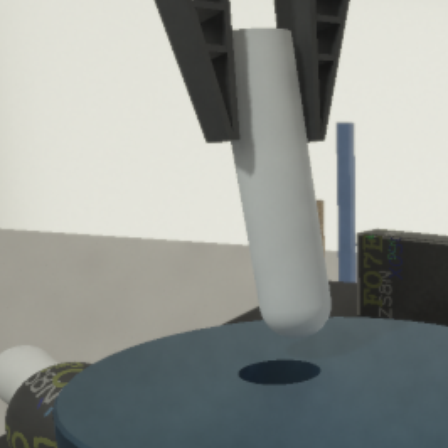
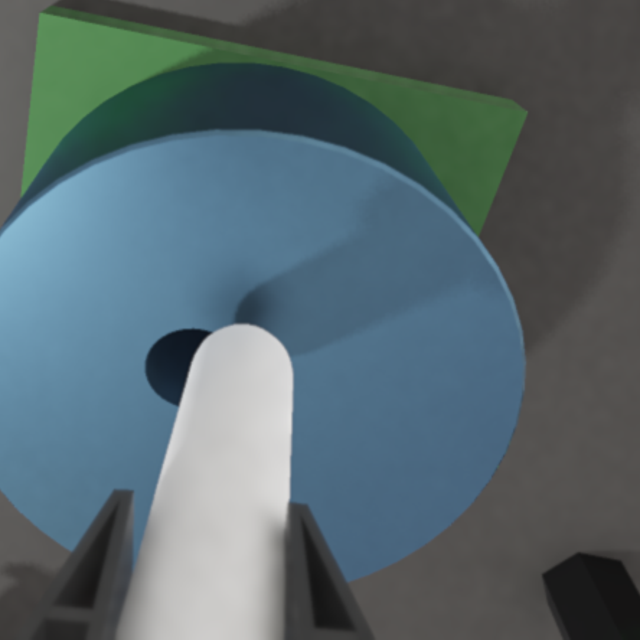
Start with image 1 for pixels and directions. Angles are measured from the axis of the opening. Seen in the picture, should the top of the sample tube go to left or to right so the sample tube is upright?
right
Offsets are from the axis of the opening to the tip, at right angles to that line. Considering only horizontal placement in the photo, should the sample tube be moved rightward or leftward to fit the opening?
It should be moved leftward.
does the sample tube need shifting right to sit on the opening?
no
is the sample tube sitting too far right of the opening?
yes
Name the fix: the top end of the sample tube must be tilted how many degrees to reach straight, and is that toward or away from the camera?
2.6 degrees toward the camera
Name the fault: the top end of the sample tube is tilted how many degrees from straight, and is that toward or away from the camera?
2.6 degrees away from the camera
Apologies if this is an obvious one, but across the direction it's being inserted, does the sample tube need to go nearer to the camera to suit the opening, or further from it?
nearer
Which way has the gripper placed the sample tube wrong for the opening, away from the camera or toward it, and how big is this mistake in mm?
Away from the camera, 12.7 mm.
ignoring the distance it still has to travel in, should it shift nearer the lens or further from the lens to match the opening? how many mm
nearer the lens, 12.7 mm
